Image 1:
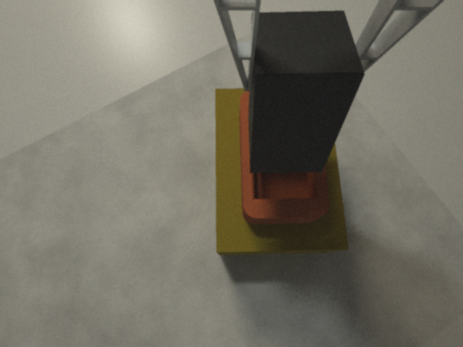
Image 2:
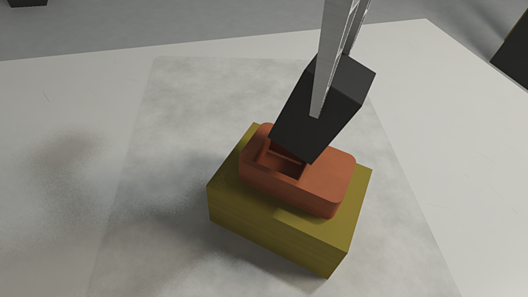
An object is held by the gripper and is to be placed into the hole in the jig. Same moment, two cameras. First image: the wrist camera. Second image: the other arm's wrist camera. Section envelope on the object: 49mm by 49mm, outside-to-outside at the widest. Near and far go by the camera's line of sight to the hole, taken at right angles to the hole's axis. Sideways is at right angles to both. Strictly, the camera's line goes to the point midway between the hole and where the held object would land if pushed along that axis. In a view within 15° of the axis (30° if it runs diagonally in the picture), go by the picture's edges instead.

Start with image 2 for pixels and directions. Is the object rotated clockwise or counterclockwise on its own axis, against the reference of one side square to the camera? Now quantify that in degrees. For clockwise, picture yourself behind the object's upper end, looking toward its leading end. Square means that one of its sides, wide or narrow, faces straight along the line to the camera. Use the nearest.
Counterclockwise, 2 degrees

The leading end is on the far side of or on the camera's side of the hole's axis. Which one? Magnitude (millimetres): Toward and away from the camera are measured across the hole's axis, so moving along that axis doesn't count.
Far side, 2.7 mm

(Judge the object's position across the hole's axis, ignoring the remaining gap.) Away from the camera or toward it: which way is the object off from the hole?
away

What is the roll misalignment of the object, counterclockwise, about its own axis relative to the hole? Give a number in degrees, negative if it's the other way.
-1

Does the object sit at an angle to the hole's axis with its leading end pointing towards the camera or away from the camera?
Away

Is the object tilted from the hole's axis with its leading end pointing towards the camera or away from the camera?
Away

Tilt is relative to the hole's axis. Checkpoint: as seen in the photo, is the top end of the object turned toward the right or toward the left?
right

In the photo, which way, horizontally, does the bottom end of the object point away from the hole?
Left

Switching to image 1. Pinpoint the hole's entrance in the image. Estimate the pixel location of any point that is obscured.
[284, 167]

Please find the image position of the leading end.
[282, 144]

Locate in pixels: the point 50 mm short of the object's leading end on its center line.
[292, 93]

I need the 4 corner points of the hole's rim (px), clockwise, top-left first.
[252, 139], [312, 138], [318, 197], [254, 198]

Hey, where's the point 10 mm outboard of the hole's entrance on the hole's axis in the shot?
[286, 163]

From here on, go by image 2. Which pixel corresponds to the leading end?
[298, 135]

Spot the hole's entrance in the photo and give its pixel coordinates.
[284, 152]

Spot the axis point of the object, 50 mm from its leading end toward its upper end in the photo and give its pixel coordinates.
[321, 101]

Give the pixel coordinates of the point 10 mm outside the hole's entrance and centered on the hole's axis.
[285, 146]

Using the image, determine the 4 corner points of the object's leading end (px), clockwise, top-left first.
[287, 109], [326, 133], [310, 164], [267, 137]

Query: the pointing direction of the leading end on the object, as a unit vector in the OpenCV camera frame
[-0.31, 0.55, 0.77]

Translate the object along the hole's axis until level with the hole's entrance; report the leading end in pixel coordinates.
[294, 153]

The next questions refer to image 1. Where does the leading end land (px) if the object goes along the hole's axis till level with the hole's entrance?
[277, 157]

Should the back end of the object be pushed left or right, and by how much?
Right, 8°
